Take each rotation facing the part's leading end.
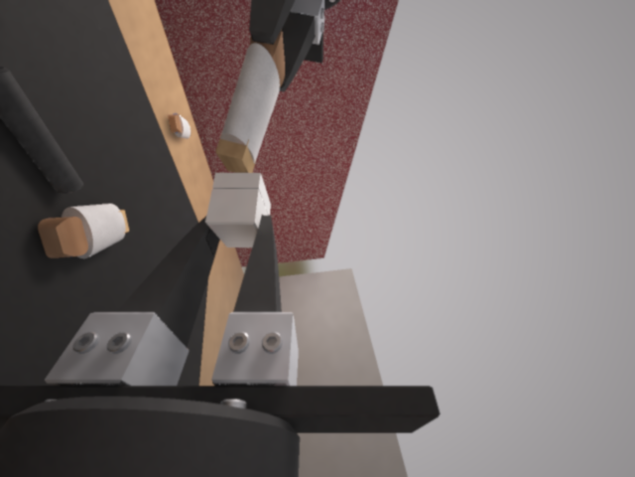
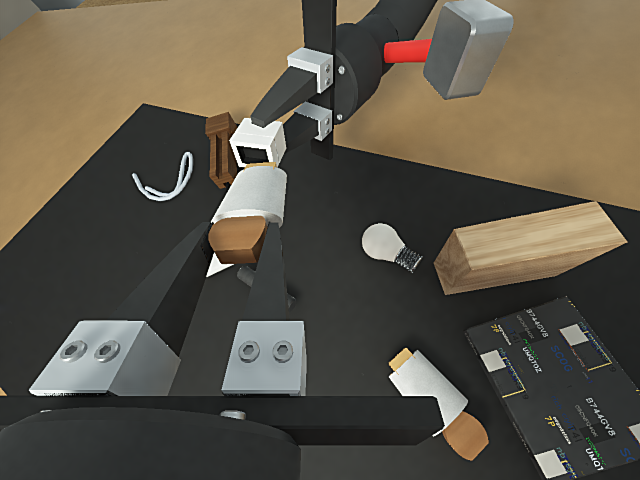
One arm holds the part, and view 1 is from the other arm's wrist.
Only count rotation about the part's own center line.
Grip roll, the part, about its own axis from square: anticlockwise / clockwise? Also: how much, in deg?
Clockwise, 5°
